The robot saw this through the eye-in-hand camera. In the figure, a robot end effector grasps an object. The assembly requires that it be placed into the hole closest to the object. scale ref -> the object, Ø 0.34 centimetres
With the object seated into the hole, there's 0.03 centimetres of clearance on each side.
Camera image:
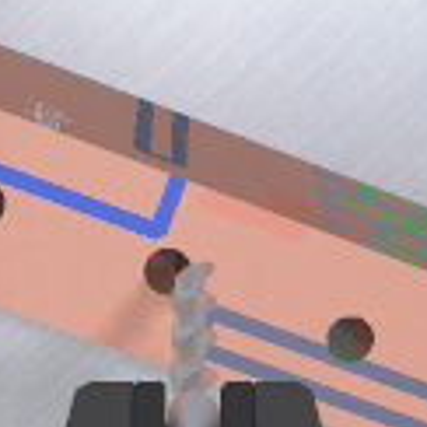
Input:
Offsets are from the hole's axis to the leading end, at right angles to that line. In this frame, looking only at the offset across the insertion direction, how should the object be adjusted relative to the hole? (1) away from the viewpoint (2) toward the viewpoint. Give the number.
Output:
1
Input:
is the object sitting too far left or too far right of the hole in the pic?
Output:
too far right
